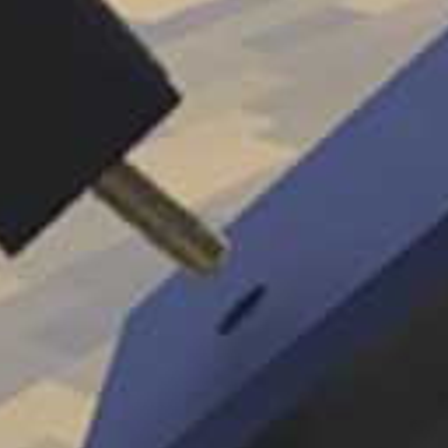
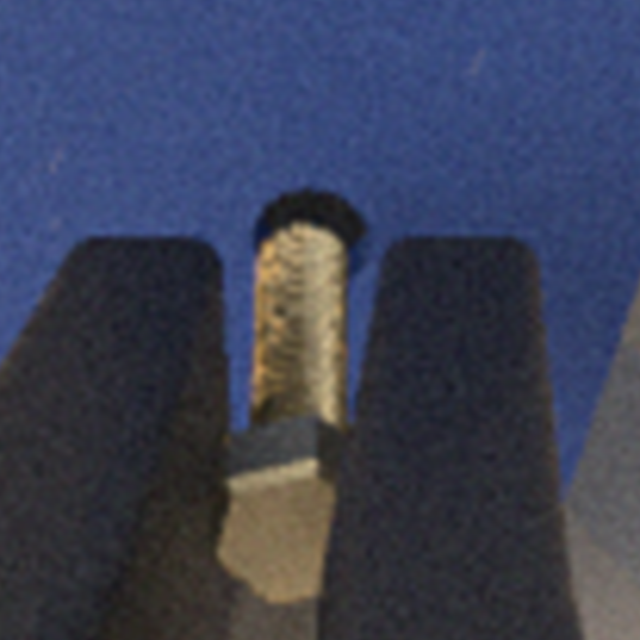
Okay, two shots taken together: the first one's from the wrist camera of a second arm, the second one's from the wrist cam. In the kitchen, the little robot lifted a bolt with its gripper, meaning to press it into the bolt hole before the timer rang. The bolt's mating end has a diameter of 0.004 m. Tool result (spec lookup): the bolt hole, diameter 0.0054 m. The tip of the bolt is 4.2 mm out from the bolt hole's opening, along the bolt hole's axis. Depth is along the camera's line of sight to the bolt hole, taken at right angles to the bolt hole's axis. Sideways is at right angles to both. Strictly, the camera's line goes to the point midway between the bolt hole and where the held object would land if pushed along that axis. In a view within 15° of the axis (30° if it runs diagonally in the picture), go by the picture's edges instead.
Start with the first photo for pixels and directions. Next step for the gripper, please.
Swing the bolt's back end 4° toward the top of the picture and 4° further from the camera, pivoting on its leading end. Move the bolt 1 mm toward the bottom of the picture. Then push it straight in.
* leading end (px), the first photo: (214, 263)
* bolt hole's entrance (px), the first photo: (241, 310)
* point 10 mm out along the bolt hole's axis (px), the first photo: (149, 222)
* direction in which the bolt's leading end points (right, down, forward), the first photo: [0.76, 0.56, 0.33]
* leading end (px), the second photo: (302, 262)
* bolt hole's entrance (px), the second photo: (311, 240)
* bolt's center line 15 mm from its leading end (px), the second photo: (296, 461)
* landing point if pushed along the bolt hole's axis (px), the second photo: (312, 218)
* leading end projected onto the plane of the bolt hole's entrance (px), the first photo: (251, 300)
